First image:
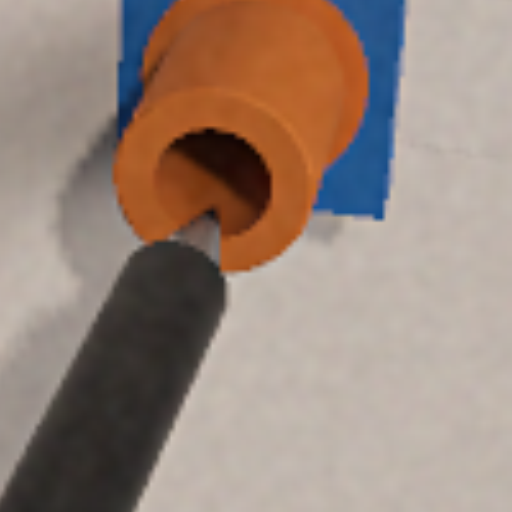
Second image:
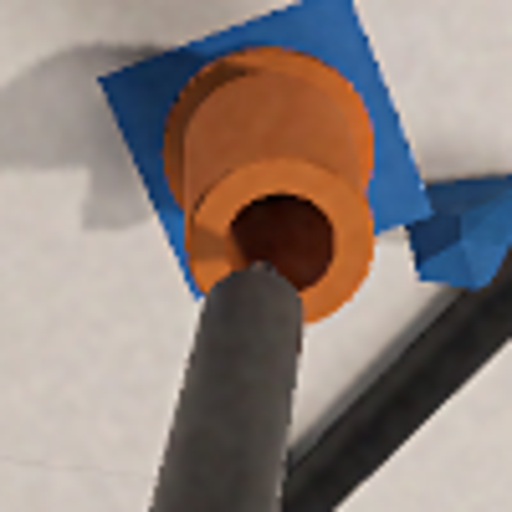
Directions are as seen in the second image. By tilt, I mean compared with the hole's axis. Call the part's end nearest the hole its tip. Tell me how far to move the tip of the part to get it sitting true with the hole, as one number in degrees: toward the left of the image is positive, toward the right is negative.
6°
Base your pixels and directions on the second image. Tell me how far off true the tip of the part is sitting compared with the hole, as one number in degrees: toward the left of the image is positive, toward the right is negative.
-6°
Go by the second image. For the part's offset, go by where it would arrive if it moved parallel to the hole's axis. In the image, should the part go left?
No
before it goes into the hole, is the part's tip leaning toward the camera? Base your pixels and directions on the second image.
no
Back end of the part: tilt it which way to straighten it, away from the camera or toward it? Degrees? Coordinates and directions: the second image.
Away from the camera, 3°
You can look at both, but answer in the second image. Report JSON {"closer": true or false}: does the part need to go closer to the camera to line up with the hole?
{"closer": true}
